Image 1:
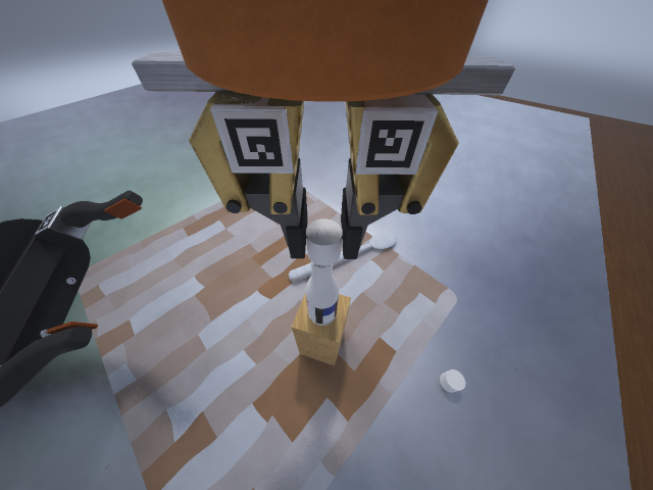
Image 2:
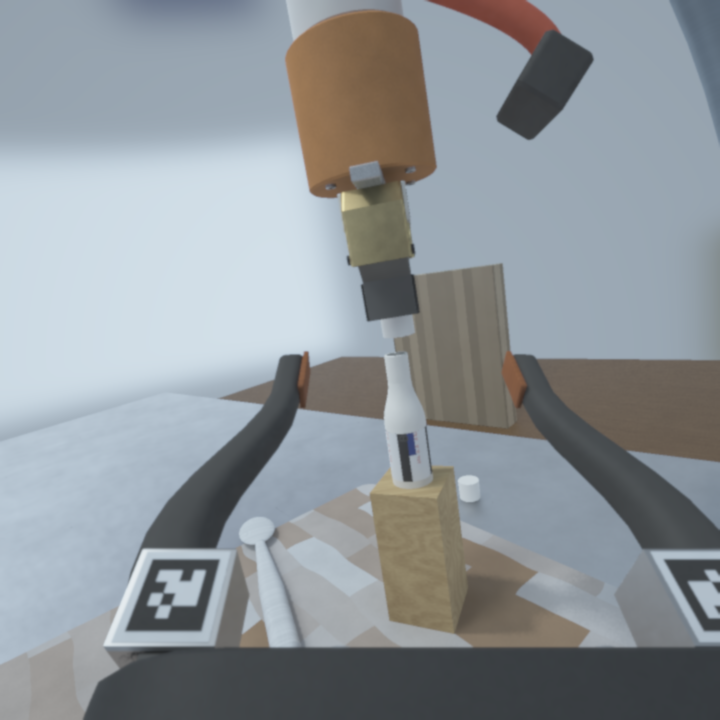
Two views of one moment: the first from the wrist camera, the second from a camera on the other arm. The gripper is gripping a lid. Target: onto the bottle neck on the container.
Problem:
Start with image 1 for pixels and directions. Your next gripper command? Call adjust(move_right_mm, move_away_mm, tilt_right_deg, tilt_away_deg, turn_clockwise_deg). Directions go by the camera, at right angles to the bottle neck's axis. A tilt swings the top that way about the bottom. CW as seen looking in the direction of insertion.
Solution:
adjust(-1.1, 3.0, 0, -2, 0)
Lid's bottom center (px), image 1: (324,252)
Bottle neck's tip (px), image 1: (322,258)
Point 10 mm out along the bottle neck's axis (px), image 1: (321,247)
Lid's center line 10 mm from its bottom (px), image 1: (324,239)
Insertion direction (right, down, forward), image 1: [-0.01, 0.63, 0.78]
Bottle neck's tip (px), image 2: (395,353)
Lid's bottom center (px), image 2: (399,335)
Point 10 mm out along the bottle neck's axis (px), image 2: (393,335)
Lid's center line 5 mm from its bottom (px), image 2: (397,325)
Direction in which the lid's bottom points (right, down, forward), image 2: [0.17, 0.97, 0.18]
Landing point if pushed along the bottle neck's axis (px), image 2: (401,352)
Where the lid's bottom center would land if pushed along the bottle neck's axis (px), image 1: (324,263)
